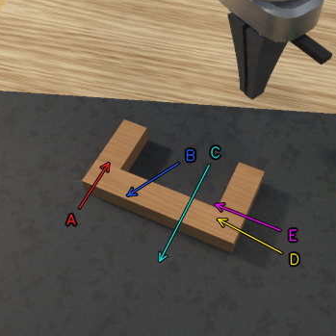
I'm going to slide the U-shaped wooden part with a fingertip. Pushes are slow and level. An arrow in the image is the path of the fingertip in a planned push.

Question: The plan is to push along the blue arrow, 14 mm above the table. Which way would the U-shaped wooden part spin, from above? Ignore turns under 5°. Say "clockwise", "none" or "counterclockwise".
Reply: counterclockwise
